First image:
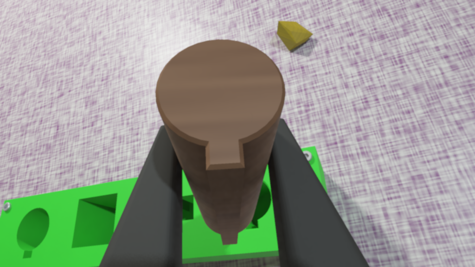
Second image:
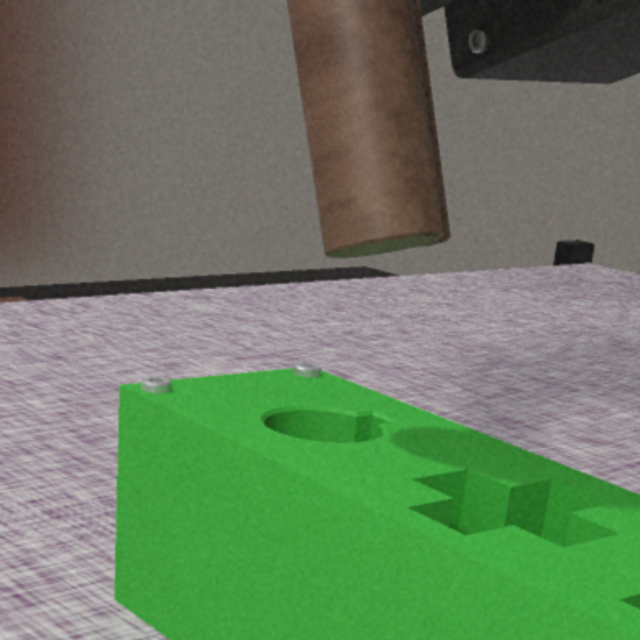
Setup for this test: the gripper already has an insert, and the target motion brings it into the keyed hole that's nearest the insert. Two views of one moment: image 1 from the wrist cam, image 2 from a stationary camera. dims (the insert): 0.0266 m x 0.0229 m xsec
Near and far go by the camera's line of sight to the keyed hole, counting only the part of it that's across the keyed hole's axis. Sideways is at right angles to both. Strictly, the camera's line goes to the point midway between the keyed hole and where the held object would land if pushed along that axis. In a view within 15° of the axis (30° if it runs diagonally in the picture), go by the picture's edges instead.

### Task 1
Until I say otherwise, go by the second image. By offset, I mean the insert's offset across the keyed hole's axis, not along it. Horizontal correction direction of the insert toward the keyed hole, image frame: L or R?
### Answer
L

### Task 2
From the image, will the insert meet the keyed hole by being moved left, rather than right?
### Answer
Yes

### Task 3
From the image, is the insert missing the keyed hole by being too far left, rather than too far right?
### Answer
No

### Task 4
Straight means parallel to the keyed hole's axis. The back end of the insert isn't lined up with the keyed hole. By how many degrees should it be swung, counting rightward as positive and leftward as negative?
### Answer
+14.5°

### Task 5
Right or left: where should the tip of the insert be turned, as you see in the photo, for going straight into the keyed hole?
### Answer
left

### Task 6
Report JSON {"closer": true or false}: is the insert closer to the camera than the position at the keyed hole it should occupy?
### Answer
{"closer": false}

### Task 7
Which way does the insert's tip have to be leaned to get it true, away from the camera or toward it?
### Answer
Away

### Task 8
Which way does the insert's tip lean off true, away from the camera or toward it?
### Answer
Toward
